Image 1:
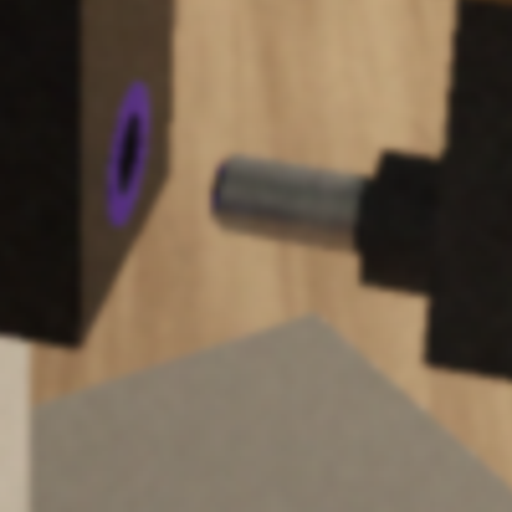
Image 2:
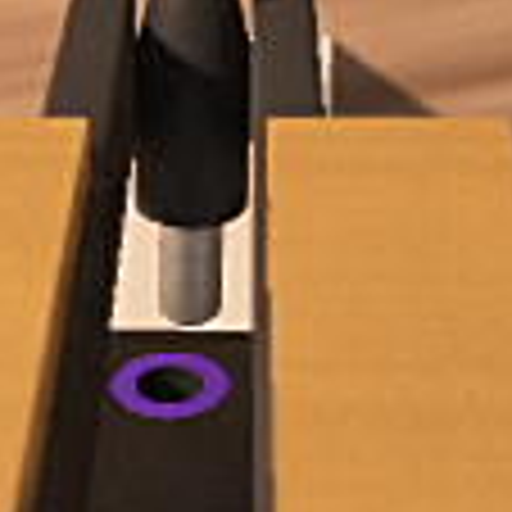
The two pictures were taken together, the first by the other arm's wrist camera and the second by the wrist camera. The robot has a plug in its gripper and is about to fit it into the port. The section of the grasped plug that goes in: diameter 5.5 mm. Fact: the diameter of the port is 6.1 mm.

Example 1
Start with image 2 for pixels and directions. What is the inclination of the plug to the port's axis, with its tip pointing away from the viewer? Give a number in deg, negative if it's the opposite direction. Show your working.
Tip at [190, 314]
20 mm back along its center line: [192, 104]
If it were straight, that would be at [187, 103]
The difference has a component of 0.3 px toward the viewer
At about 5.15 px/mm, that's 0.3 / 5.15 = 0.1 mm
Its tail end leans asin(0.1 / 20) = 0° that way
Final answer: 0
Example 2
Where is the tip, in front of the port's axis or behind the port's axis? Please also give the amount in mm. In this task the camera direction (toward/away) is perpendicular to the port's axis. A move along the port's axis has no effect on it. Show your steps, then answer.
Image 2: tip at [190, 314], port at [170, 384]
Image 1: tip at [216, 190], port at [128, 154]
Let g be the gap along the axis, d the offset away from image 2's camera, and s the offset to the right in image 2
s ≈ 1.8 mm
In image 2 it looks 5.9 mm out along the axis: 0.83 g + 0.55 d = 5.9
In image 1 it looks 1.5 mm across the axis (down is positive): 0.8 d + 0.6 s = 1.5
Solving: g = 6.8 mm, d = 0.5 mm
Final answer: behind, 0.5 mm
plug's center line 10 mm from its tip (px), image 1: [359, 214]
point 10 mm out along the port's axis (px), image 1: [268, 176]
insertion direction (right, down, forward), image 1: [-0.94, -0.16, 0.31]
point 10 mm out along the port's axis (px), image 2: [168, 285]
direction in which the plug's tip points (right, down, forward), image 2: [-0.02, 0.92, 0.40]
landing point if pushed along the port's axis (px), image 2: [190, 381]
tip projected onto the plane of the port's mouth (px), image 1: [121, 175]
